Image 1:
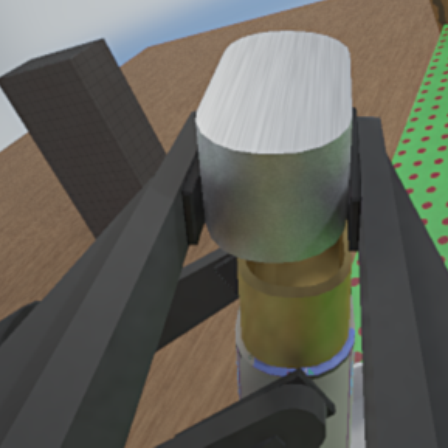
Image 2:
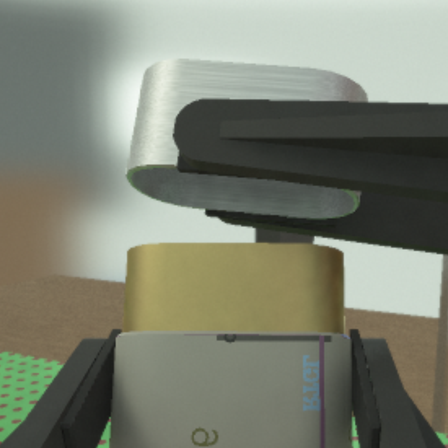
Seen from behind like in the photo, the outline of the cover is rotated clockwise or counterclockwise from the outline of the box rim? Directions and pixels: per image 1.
clockwise
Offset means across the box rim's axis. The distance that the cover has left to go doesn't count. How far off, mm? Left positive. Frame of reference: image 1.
2.6 mm
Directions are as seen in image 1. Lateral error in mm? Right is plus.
-2.6 mm
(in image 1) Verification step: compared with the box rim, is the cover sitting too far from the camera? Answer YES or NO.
NO
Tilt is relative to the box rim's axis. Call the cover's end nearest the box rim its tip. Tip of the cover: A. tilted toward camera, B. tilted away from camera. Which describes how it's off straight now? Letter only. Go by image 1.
B
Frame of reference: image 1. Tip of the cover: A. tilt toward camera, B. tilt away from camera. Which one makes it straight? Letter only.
A
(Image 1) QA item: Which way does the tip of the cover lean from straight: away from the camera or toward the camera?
The tip leans 6° away from the camera.
